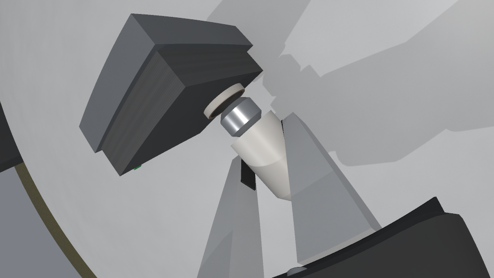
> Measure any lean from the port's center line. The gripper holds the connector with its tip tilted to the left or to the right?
The tip is tilted to the left.
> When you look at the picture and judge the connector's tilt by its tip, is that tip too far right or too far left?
The tip is too far left.
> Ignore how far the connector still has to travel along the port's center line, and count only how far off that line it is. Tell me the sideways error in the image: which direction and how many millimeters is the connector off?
Right, 1.0 mm
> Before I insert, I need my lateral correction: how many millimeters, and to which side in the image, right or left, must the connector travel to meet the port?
1.0 mm, left
